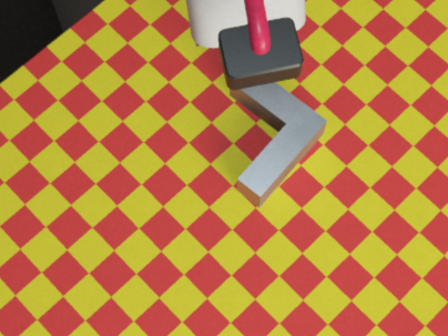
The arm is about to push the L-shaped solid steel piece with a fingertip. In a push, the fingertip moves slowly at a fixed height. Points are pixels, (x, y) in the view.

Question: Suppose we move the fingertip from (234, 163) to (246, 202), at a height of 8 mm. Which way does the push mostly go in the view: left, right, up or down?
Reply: down

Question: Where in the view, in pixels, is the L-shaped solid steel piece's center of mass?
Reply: (275, 132)

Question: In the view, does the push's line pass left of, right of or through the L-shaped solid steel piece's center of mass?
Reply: Left of it

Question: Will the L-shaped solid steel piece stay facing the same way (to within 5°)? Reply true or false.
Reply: false
